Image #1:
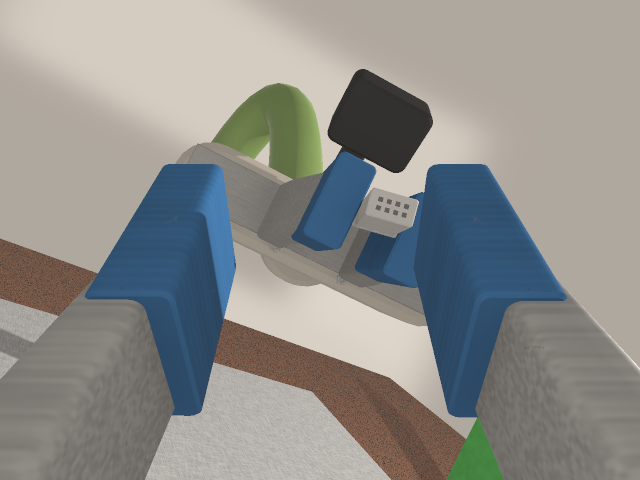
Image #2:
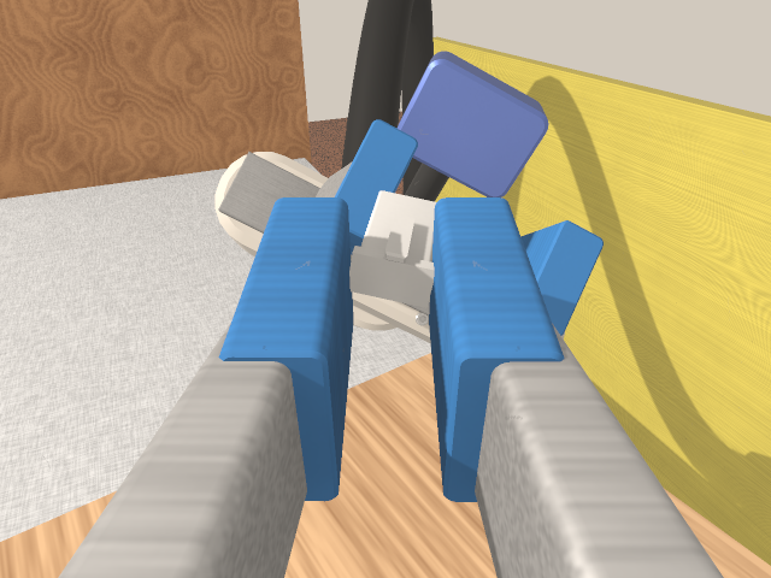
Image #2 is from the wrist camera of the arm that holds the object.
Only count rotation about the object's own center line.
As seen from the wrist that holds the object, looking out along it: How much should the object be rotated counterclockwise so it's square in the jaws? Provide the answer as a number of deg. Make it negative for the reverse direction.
+10

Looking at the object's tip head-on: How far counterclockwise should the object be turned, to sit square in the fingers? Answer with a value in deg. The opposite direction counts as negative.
-10

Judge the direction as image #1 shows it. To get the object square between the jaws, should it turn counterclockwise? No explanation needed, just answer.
no
